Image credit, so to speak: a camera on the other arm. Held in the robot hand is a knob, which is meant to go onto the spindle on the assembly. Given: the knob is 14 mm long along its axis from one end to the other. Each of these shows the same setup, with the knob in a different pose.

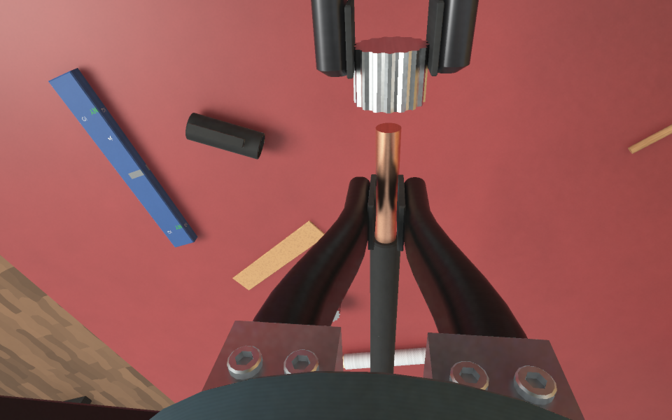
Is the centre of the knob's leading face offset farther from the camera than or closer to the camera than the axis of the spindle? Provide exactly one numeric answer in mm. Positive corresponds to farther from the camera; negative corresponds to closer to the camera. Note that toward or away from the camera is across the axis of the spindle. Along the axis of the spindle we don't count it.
0

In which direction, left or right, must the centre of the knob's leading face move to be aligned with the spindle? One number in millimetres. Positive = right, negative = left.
0

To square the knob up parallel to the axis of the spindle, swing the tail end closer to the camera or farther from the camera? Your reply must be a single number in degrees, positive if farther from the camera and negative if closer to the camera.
0

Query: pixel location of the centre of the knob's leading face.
[389, 100]

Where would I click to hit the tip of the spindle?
[388, 127]

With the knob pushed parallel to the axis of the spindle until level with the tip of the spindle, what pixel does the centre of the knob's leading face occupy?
[388, 127]

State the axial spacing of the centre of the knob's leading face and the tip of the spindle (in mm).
8 mm

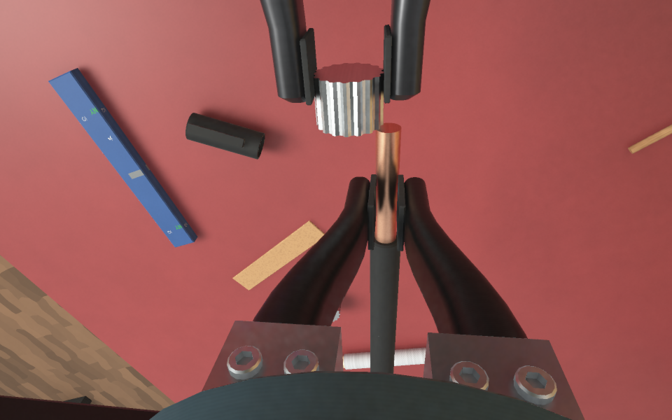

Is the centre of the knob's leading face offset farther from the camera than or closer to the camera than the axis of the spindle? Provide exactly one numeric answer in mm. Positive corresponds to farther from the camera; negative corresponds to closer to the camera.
1

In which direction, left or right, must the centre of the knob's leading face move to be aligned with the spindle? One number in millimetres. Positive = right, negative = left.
11

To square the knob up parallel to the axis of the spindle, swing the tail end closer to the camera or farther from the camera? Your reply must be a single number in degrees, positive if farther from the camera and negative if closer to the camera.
0

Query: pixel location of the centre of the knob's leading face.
[350, 123]

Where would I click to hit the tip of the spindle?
[388, 127]

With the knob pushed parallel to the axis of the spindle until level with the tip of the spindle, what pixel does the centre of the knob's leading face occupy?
[350, 126]

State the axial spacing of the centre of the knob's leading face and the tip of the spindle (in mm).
1 mm
